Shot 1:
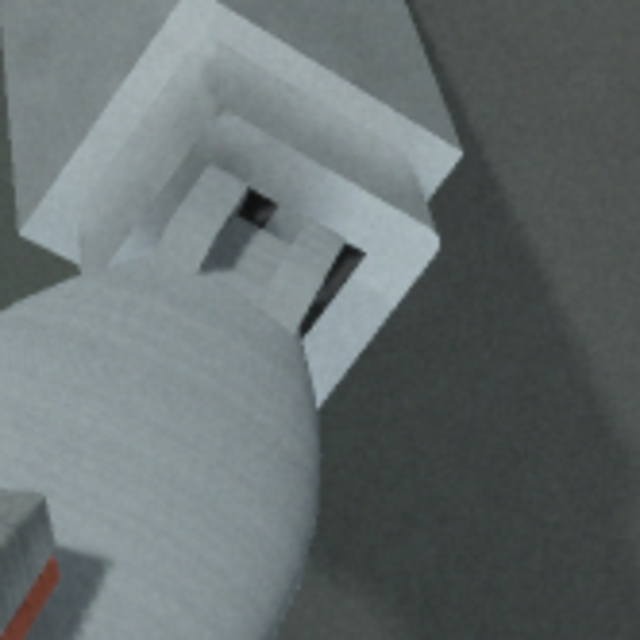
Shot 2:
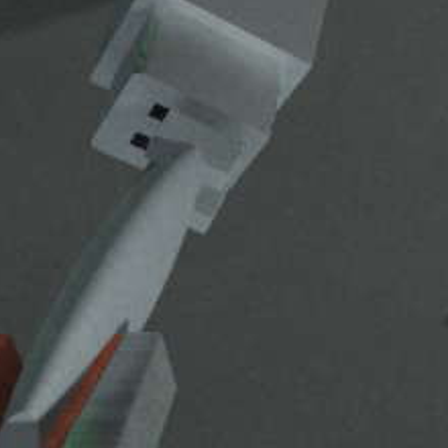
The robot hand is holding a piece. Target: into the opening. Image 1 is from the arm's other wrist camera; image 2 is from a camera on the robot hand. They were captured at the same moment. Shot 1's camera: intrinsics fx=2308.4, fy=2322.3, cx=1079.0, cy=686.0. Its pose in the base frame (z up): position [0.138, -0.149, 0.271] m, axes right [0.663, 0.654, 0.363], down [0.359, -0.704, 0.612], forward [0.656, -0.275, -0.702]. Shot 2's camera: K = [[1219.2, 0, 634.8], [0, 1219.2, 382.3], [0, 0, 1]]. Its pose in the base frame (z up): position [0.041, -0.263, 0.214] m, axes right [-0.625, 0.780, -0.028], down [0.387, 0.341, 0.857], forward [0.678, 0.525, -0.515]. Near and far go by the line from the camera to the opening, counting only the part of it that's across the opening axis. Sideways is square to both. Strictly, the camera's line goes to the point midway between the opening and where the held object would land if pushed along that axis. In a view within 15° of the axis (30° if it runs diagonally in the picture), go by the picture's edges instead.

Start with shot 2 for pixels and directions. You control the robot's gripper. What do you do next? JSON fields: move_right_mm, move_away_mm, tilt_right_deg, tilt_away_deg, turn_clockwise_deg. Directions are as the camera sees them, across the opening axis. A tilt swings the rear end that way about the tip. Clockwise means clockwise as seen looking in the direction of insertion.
{"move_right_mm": -3.4, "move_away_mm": 2.9, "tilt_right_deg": 8, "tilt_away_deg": 20, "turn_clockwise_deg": 10}

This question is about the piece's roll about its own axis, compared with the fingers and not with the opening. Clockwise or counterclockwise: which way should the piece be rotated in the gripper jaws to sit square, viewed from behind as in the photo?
Counterclockwise

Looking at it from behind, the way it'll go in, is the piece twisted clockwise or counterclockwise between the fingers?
clockwise

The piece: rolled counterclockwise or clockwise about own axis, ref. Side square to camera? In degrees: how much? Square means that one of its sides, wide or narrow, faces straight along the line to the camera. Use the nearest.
counterclockwise, 9°
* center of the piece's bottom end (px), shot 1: (252, 252)
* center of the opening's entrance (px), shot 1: (265, 273)
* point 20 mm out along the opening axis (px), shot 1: (293, 388)
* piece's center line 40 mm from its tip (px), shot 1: (100, 500)
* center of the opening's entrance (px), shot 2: (179, 140)
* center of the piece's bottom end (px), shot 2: (198, 155)
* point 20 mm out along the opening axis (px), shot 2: (152, 234)
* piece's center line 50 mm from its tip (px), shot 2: (92, 326)
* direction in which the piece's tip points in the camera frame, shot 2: [0.00, -0.61, 0.79]
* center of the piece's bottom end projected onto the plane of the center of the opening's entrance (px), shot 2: (203, 137)
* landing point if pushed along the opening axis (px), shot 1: (247, 230)
